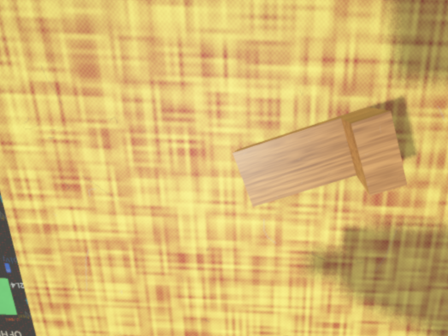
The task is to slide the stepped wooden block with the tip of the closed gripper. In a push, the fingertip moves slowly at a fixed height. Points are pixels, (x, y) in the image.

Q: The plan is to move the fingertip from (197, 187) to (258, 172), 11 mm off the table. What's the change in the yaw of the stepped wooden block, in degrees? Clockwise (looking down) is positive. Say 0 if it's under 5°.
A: 0
